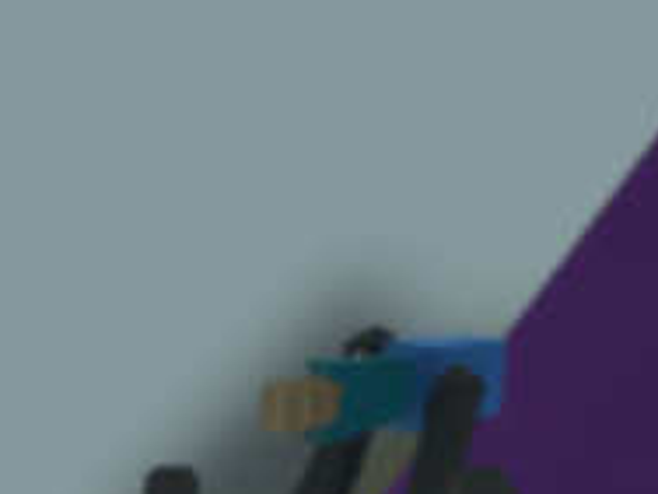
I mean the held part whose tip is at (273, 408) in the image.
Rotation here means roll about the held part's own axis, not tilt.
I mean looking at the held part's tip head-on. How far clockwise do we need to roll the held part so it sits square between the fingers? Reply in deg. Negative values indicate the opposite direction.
16
